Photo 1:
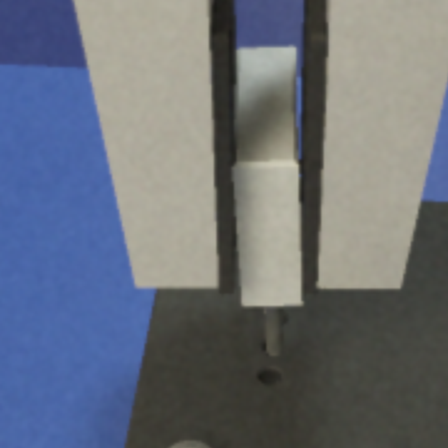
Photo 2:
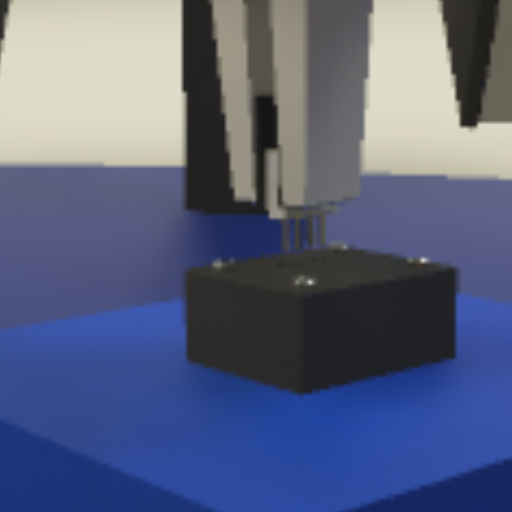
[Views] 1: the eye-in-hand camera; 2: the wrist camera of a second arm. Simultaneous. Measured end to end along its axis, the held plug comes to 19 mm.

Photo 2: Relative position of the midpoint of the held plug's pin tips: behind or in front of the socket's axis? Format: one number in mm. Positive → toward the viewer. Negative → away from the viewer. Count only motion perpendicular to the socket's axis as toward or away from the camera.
0.0
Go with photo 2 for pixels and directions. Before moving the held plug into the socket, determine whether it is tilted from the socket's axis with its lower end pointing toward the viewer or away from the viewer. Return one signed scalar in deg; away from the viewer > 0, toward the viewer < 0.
-2
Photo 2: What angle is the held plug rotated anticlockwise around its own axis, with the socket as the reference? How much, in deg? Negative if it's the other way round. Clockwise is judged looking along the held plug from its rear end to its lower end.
4
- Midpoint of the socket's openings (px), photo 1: (274, 331)
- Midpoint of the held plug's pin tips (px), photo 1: (275, 306)
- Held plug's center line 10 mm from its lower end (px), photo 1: (270, 208)
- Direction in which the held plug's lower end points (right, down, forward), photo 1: [0.05, 0.65, 0.75]
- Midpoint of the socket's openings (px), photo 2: (304, 262)
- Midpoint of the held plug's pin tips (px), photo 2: (304, 248)
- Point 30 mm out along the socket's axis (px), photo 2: (303, 109)
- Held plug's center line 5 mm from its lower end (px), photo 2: (303, 223)
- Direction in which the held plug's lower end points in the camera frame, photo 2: [0.04, 0.98, 0.19]
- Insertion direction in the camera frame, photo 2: [0.02, 0.98, 0.22]
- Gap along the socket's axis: 2.8 mm
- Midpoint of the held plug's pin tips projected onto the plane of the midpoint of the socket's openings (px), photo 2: (304, 262)
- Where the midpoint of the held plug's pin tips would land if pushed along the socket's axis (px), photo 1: (274, 331)
